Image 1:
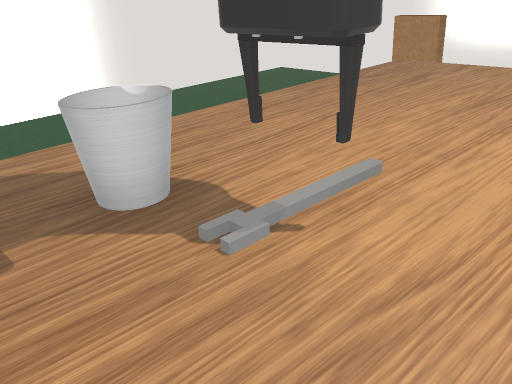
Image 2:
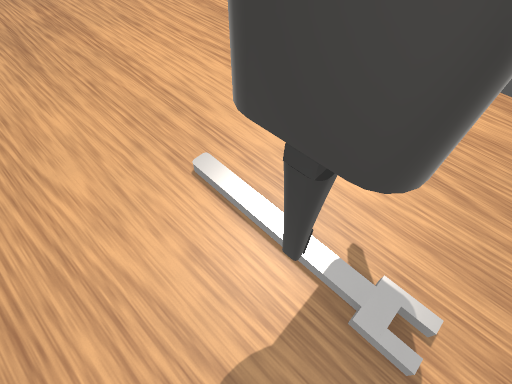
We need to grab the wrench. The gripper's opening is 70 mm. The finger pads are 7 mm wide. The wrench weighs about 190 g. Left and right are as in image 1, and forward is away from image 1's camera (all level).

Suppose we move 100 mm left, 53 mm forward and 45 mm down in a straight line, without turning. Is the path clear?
No
